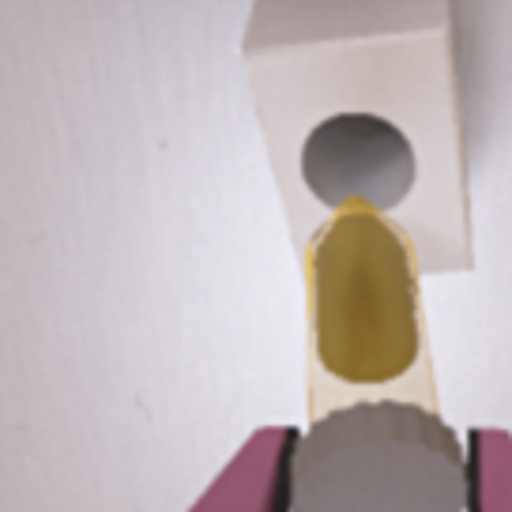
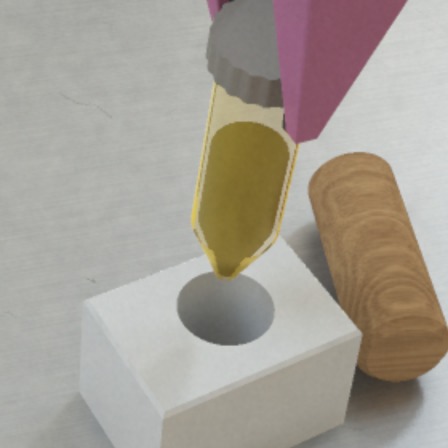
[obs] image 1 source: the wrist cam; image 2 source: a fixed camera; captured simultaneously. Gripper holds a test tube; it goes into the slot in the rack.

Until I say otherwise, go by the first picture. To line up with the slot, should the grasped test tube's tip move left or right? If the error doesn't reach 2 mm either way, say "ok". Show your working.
Tip at [356, 206], slot at [358, 166]
Gap along the axis ≈ 11.2 mm
Pushed straight in, it lands at [359, 171]
Its miss has a component of 0.8 px right
Scale that way ≈ 5.66 px/mm
Offset = 0.8 / 5.66 = 0.1 mm
So: ok
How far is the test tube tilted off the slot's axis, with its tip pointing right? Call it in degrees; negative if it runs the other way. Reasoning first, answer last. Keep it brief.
Tip at [356, 206]
50 mm back along its center line: [373, 407]
If it were straight, that would be at [339, 408]
The difference has a component of 34.3 px right
At about 7.43 px/mm, that's 34.3 / 7.43 = 4.6 mm
Its back end leans asin(4.6 / 50) = 5° that way, so its tip points left
So: -5
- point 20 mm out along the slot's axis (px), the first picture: [353, 230]
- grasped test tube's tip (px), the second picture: [225, 272]
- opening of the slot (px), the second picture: [225, 307]
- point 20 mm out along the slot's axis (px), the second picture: [234, 240]
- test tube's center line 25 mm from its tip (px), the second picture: [241, 192]
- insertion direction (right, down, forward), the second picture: [-0.07, 0.77, 0.63]
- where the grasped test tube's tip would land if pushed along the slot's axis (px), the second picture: [221, 308]
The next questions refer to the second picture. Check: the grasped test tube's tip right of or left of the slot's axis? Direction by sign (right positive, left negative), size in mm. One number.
-0.9
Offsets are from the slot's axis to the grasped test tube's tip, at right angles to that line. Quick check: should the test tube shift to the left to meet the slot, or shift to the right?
It should shift to the right.
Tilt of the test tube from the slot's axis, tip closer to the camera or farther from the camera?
farther
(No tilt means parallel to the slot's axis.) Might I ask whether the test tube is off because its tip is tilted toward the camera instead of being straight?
No
